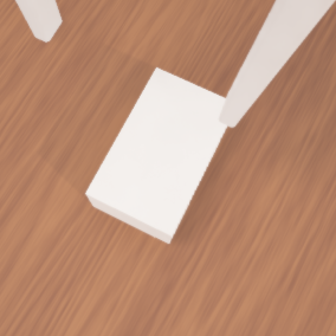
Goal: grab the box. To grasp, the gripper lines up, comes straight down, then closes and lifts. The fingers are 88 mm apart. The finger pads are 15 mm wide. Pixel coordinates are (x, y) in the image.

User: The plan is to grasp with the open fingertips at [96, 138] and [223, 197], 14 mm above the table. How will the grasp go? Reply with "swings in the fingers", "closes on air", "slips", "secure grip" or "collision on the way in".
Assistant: secure grip
